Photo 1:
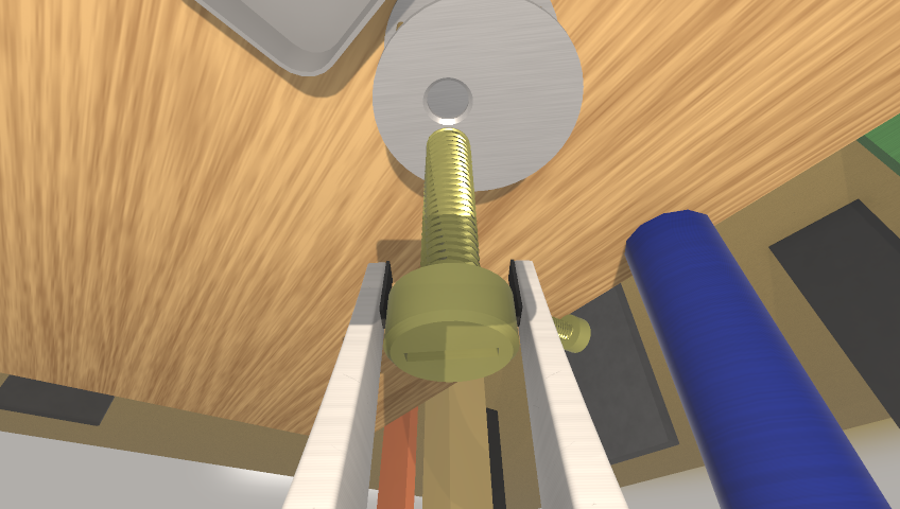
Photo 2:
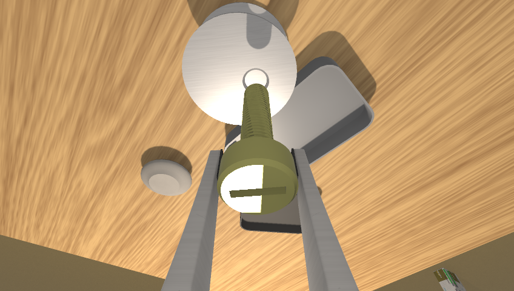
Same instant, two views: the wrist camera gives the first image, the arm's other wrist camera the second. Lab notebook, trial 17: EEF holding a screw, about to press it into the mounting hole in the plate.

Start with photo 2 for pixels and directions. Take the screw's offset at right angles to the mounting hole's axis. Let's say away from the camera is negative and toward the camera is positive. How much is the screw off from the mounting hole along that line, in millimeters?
+3.0 mm
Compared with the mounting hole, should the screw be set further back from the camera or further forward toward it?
Further back
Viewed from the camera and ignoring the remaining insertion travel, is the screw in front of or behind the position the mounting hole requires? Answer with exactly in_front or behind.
in_front
